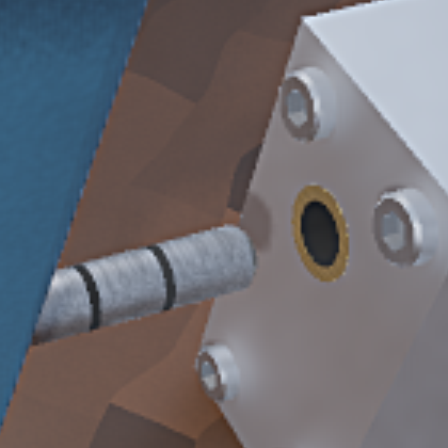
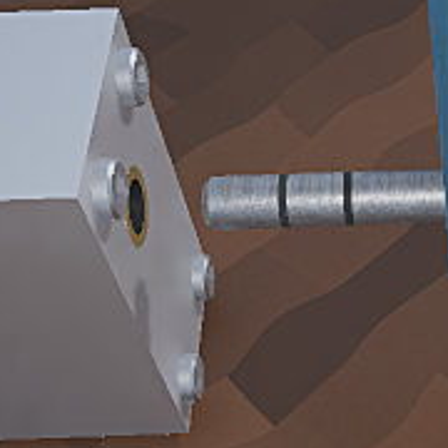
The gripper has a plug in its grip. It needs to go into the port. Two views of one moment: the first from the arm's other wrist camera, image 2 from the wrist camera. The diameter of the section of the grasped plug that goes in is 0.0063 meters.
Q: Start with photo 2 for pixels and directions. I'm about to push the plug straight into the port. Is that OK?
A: Yes. It's lined up and straight, so push it straight in.
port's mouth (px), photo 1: (319, 233)
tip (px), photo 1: (245, 255)
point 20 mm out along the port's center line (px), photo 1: (131, 283)
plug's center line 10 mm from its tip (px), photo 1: (149, 280)
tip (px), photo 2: (205, 203)
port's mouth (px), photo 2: (136, 206)
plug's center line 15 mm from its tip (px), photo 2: (332, 199)
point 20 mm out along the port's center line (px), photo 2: (306, 200)
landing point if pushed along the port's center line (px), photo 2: (136, 206)
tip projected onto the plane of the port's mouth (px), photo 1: (320, 235)
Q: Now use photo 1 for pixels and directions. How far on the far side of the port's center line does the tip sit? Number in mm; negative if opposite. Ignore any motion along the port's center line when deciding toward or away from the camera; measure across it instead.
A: 0.0
